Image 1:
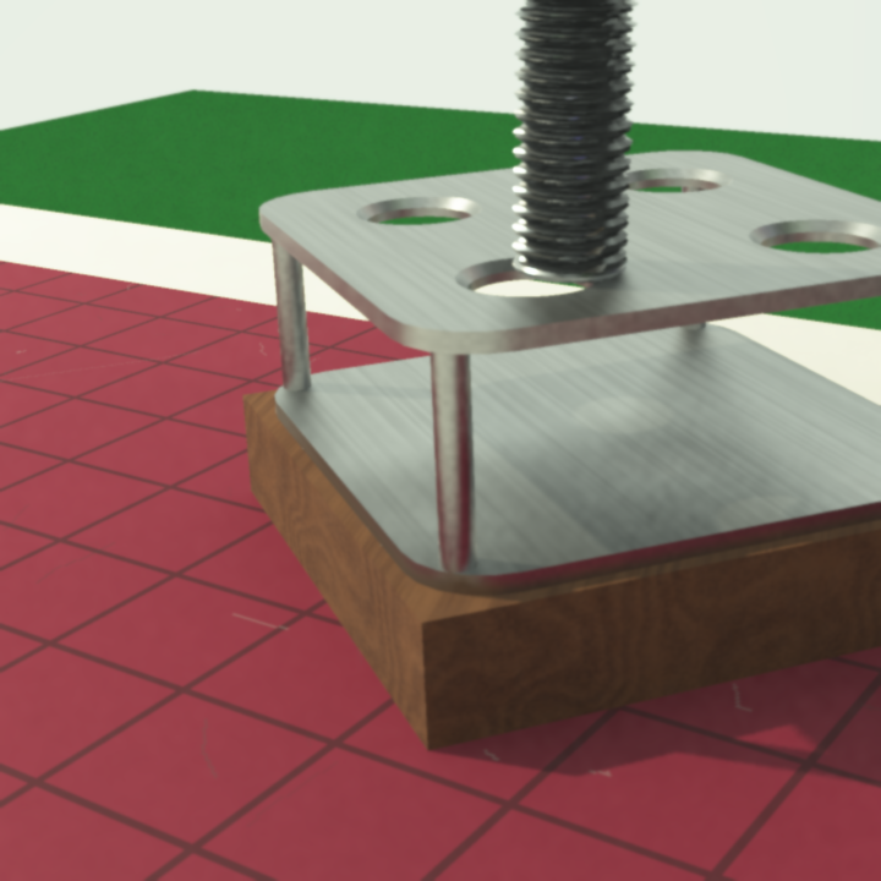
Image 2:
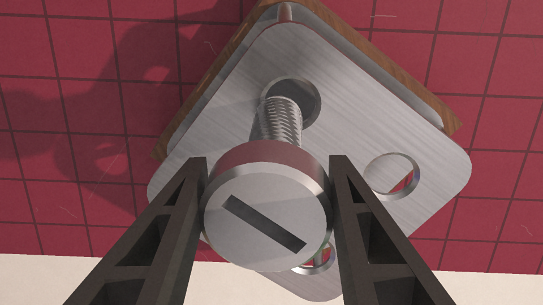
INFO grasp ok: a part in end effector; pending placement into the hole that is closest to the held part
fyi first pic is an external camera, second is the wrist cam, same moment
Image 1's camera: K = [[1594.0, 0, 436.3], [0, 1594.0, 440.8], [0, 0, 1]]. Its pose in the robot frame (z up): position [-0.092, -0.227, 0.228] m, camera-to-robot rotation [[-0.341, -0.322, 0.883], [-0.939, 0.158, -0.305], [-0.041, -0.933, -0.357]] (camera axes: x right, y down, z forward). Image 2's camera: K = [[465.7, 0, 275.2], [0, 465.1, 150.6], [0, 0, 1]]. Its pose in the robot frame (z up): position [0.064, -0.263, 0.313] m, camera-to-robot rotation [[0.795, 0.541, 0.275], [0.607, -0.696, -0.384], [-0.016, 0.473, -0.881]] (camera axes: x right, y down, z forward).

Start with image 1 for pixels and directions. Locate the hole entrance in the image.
(529, 275)
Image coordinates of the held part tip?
(569, 268)
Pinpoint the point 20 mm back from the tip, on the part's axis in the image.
(573, 121)
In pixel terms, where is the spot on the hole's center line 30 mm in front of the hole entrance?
(525, 49)
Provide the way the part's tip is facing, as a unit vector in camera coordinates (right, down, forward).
[0.01, 0.93, 0.38]
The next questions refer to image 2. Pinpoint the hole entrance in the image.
(290, 104)
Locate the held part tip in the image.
(278, 116)
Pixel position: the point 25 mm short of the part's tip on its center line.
(274, 152)
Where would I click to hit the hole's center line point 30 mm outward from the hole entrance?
(291, 147)
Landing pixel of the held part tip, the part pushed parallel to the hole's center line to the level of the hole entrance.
(278, 116)
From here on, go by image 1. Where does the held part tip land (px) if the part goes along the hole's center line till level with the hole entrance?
(569, 271)
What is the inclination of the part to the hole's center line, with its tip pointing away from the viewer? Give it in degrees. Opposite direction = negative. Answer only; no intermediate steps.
1.1
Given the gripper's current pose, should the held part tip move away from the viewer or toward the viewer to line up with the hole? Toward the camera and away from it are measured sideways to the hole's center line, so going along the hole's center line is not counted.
Toward
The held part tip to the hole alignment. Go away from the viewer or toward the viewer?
Toward
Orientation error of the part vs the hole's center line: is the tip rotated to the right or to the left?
Left
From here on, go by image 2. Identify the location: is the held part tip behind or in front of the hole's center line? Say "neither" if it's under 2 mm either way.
Behind
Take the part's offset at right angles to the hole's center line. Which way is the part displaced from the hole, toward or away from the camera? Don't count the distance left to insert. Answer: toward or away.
away
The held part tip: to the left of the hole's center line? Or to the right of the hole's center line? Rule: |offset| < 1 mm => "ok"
Left
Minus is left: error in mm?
-3.9 mm
